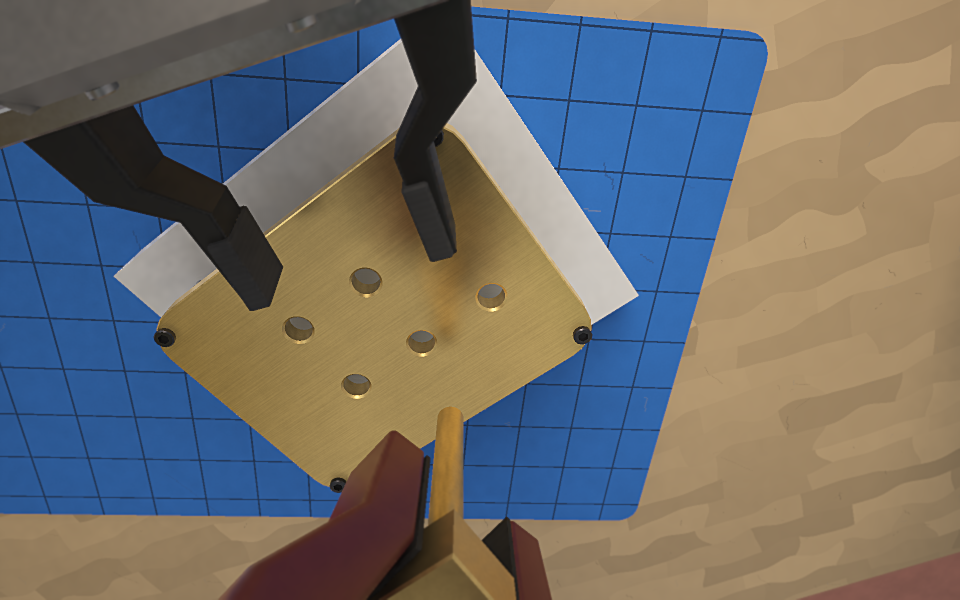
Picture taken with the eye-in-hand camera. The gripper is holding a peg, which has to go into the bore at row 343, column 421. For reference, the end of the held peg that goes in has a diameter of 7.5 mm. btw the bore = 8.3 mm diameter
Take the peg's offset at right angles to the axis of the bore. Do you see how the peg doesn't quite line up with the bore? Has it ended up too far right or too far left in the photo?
It's ended up too far right.

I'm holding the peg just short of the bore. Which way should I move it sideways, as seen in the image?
Left.

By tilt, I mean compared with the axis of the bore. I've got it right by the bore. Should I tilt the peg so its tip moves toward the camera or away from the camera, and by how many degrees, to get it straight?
Tip toward the camera, 12°

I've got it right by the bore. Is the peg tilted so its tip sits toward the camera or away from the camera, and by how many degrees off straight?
Tip away from the camera, 12°

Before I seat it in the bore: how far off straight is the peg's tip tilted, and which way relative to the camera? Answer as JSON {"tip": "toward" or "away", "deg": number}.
{"tip": "away", "deg": 12}

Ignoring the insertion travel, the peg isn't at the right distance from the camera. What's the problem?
It's too far from the camera.

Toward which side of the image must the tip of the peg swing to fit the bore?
Left

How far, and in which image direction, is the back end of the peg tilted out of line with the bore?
3° to the left
